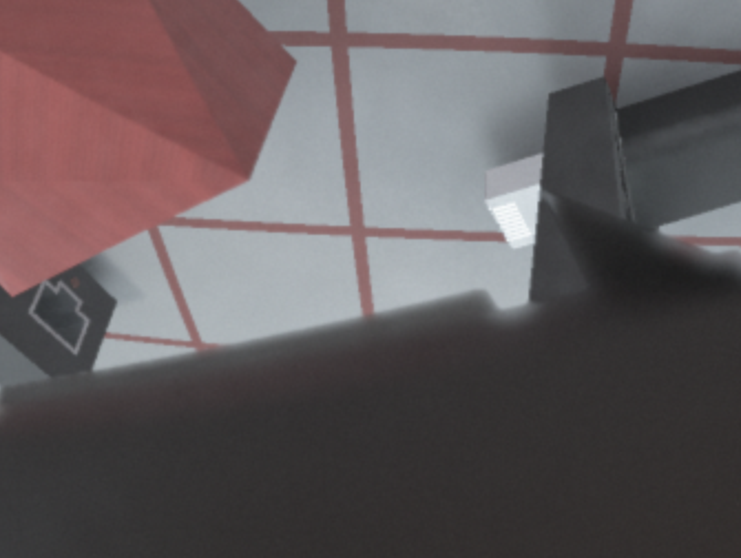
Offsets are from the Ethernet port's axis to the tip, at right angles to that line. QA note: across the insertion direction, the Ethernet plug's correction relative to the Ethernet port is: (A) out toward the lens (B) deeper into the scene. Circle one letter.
A
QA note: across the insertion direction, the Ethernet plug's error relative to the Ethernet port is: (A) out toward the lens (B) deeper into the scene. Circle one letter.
B
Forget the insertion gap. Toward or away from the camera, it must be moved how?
Toward the camera
